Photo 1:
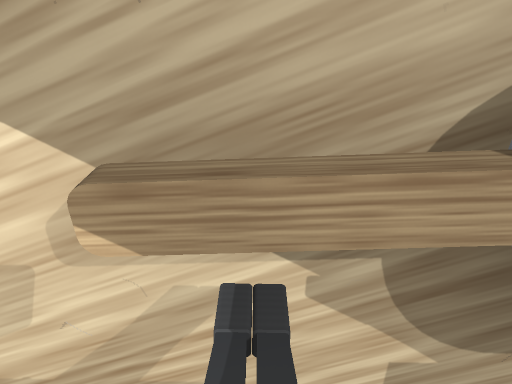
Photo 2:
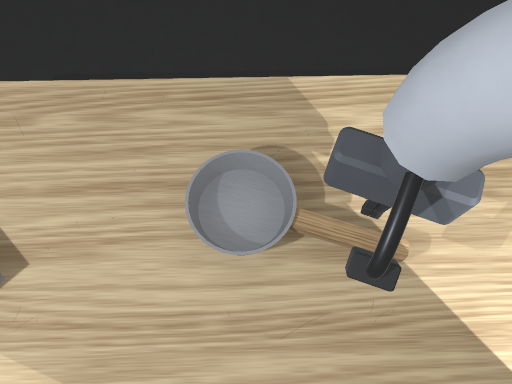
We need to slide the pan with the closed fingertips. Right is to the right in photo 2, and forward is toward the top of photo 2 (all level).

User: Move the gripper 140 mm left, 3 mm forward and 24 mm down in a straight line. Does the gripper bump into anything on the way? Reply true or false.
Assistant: true
